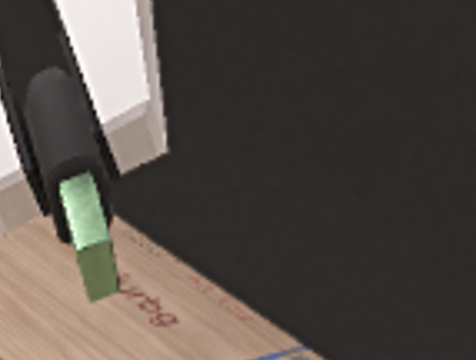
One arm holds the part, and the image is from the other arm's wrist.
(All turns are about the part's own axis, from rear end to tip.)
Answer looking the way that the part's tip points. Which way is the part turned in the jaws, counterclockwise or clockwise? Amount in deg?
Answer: Counterclockwise, 7.4°
